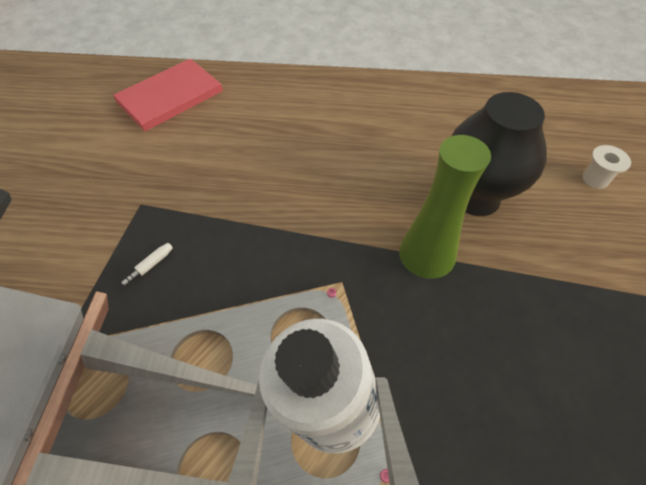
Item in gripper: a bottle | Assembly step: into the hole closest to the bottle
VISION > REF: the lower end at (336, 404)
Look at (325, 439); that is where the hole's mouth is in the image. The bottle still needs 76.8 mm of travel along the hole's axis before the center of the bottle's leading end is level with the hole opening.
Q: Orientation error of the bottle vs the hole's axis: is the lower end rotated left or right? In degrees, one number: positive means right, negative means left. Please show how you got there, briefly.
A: Lower end at (336, 404)
50 mm back along its center line: (310, 367)
If it were straight, that would be at (340, 368)
The difference has a component of 29.5 px left
At about 3.0 px/mm, that's 29.5 / 3.0 = 9.8 mm
Its tail end leans asin(9.8 / 50) = 11° that way, so its lower end points right
Final answer: 11

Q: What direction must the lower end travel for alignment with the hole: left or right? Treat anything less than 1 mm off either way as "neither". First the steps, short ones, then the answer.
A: Lower end at (336, 404), hole at (325, 439)
Gap along the axis ≈ 76.8 mm
Pushed straight in, it lands at (332, 437)
Its miss has a component of 7.2 px right
Scale that way ≈ 1.75 px/mm
Offset = 7.2 / 1.75 = 4.1 mm
Final answer: left

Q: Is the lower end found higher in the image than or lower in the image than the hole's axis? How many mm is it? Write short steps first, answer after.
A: Lower end at (336, 404), hole at (325, 439)
Gap along the axis ≈ 76.8 mm
Pushed straight in, it lands at (332, 437)
Its miss has a component of 1.8 px toward the top of the picture
Scale that way ≈ 1.89 px/mm
Offset = 1.8 / 1.89 = 1.0 mm
Final answer: 1.0 mm higher

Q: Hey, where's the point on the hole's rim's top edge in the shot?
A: (325, 403)

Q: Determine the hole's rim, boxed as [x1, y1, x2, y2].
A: [291, 403, 360, 478]

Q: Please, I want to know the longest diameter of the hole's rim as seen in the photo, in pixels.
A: 75

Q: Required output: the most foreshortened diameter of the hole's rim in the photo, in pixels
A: 69

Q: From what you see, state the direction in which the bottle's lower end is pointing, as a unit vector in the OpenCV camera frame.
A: [0.20, 0.55, 0.81]

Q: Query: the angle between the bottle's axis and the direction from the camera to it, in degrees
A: 17

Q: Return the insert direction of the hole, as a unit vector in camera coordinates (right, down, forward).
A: [0.00, 0.55, 0.83]
